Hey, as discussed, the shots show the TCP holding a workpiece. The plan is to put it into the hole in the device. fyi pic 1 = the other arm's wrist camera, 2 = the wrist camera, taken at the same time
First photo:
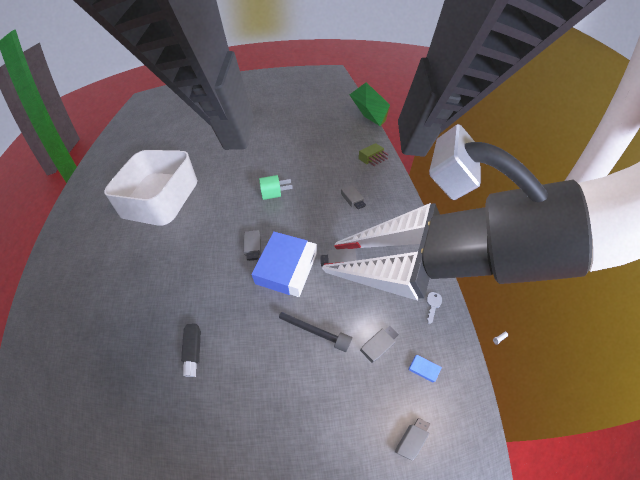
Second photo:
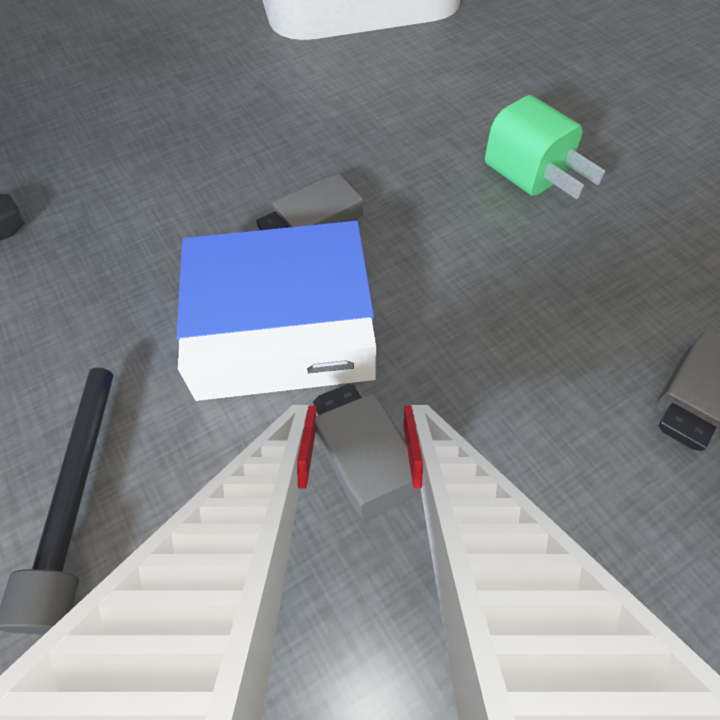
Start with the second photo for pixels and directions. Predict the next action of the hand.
Swing the workpiece's rear end 19 deg left and 9 deg away from the camera, pivoting on its tip. Then guide it straight in.
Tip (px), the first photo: (320, 260)
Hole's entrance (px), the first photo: (312, 258)
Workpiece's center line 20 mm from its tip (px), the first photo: (338, 258)
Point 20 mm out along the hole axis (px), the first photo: (329, 262)
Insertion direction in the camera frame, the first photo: [-0.95, -0.25, 0.17]
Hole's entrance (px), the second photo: (330, 366)
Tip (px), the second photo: (333, 393)
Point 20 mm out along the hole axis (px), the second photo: (336, 422)
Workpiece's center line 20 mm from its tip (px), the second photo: (361, 442)
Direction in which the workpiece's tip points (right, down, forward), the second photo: [-0.43, -0.67, 0.61]
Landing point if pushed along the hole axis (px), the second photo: (330, 366)
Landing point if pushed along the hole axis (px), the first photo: (312, 258)
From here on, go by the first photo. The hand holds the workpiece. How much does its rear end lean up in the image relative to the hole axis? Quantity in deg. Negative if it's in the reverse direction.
21
